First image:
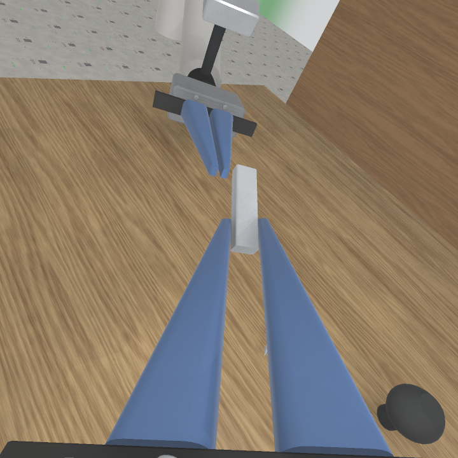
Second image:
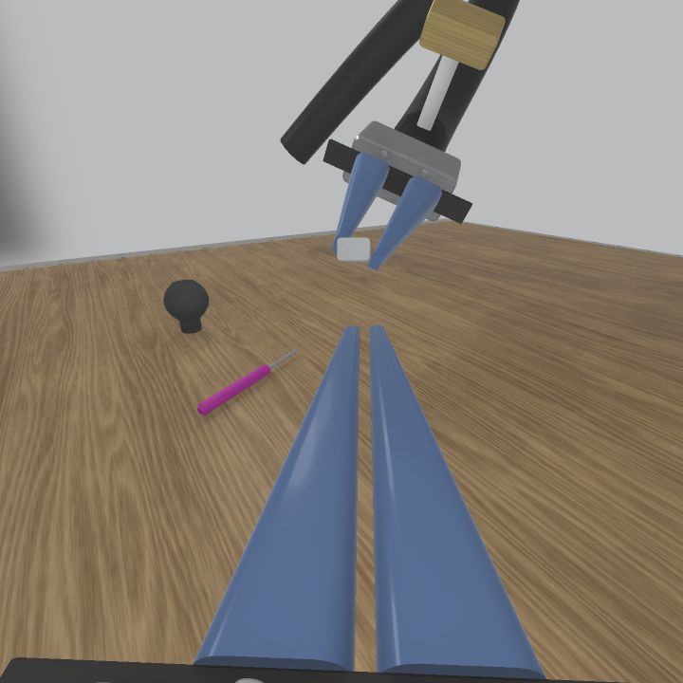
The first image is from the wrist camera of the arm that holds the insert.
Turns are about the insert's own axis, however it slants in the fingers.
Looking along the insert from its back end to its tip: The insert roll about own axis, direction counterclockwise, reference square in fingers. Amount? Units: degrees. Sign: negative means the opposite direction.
-24

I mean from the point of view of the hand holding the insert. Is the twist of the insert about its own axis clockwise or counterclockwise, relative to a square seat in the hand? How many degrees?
Clockwise, 24°

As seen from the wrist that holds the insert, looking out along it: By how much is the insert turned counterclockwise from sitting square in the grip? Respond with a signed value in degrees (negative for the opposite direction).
-24
